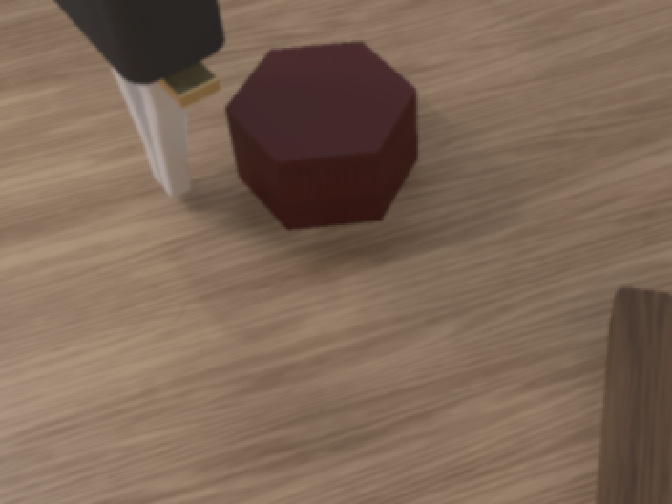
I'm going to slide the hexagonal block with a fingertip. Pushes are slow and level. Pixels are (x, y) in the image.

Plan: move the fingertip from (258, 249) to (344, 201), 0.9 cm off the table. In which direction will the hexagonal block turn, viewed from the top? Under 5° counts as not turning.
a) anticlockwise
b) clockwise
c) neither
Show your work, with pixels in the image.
In the image, it goes mostly right.
The center of mass is at (325, 134). Projected to the push's height, it's at (327, 152).
The push's line passes below the center of mass.
Pushing right, below the center of mass, turns it counterclockwise.
Answer: a
